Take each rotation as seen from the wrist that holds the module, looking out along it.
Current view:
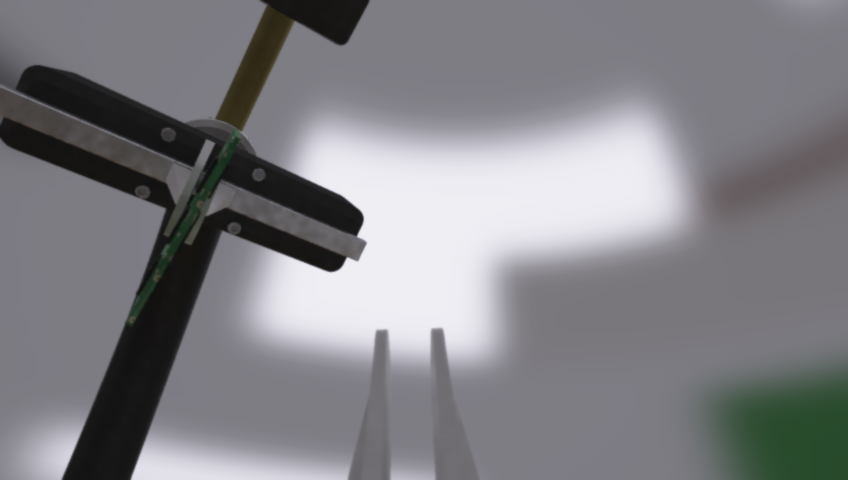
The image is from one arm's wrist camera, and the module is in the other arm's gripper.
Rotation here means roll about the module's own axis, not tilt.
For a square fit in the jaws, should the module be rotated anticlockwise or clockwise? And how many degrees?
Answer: Clockwise, 5°
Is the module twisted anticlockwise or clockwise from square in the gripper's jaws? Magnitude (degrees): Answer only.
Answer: Anticlockwise, 5°
